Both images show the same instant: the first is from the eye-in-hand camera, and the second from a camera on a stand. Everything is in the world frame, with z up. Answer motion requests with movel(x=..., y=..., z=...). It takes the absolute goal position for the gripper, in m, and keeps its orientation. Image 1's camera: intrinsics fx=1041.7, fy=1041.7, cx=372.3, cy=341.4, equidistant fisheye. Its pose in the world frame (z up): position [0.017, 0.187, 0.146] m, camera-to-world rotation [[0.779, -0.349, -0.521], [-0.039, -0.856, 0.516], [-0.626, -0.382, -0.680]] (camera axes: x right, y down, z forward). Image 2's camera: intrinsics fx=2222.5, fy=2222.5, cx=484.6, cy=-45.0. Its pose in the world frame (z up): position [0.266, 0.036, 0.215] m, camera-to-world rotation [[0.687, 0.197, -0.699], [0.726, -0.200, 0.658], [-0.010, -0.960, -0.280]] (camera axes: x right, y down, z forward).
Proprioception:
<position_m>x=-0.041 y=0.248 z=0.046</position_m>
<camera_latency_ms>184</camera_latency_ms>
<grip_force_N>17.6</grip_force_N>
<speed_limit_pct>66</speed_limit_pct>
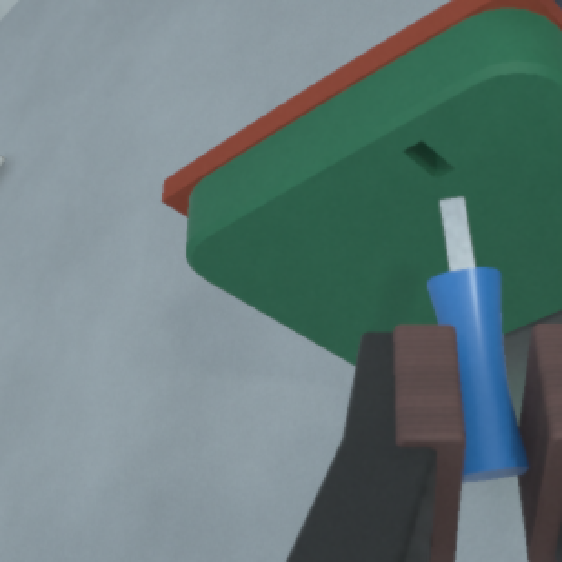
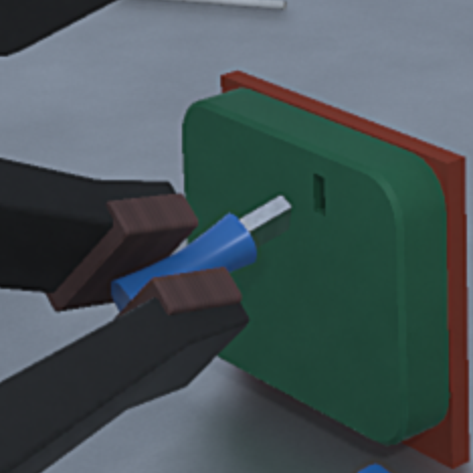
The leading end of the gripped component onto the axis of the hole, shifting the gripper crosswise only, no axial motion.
movel(x=-0.044, y=0.248, z=0.045)
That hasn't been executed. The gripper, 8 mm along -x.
movel(x=-0.049, y=0.248, z=0.046)
